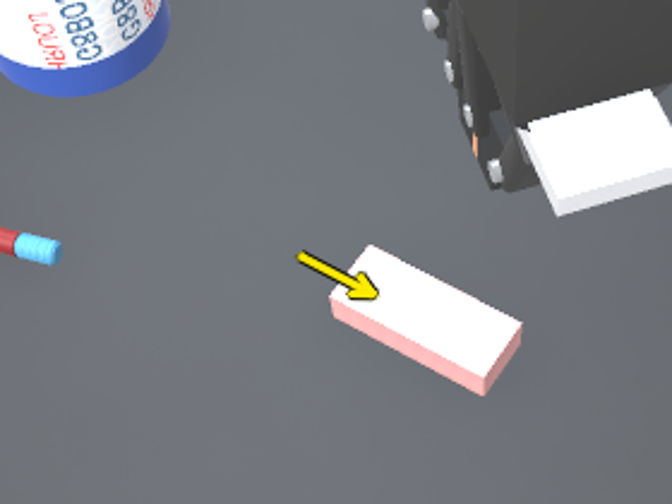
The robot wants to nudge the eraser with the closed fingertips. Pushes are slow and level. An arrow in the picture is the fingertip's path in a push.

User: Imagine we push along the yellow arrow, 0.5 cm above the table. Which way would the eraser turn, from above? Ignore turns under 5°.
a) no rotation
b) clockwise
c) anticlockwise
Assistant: a
